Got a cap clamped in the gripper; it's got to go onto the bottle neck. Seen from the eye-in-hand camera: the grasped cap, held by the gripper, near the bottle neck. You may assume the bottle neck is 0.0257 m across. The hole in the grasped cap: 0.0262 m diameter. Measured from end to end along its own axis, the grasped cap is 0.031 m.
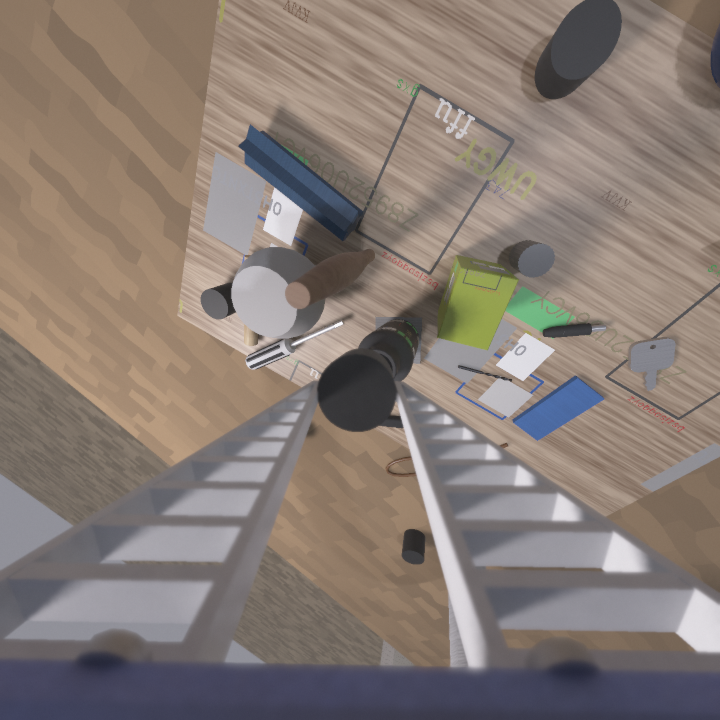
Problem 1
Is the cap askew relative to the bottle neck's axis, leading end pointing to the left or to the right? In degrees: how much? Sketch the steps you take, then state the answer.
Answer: Leading end at [361, 379]
30 mm back along its center line: [356, 393]
If it were straight, that would be at [343, 401]
The difference has a component of 12.9 px to the right
At about 2.43 px/mm, that's 12.9 / 2.43 = 5.3 mm
Its back end leans asin(5.3 / 30) = 10° that way, so its leading end points to the left
So: 10 degrees left

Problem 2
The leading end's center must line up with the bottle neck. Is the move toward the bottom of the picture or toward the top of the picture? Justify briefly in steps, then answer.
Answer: Leading end at [361, 379], bottle neck at [376, 369]
Gap along the axis ≈ 37.6 mm
Pushed straight on, it lands at [376, 361]
Its miss has a component of 8.1 px toward the top of the picture
Scale that way ≈ 1.54 px/mm
Offset = 8.1 / 1.54 = 5.3 mm
So: Down

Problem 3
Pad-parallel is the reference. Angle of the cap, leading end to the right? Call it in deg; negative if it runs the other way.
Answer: 4

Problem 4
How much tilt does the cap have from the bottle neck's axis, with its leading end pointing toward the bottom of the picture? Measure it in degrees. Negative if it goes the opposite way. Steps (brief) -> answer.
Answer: Leading end at [361, 379]
30 mm back along its center line: [356, 393]
If it were straight, that would be at [343, 401]
The difference has a component of 9.1 px toward the top of the picture
At about 2.36 px/mm, that's 9.1 / 2.36 = 3.9 mm
Its back end leans asin(3.9 / 30) = 7° that way, so its leading end points toward the bottom of the picture
So: 7

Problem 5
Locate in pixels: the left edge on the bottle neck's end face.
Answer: [357, 367]

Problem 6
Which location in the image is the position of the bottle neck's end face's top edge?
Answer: [376, 350]

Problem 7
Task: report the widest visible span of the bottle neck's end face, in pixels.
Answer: 39

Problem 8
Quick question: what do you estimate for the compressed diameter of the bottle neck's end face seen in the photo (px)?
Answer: 37

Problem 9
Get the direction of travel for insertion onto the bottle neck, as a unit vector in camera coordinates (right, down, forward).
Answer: [0.25, -0.24, 0.94]

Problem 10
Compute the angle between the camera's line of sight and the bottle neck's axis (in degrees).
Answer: 19

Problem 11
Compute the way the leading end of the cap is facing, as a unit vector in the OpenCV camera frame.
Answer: [0.08, -0.12, 0.99]

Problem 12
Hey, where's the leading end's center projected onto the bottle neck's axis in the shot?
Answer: [361, 389]

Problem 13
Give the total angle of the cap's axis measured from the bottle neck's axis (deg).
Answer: 13
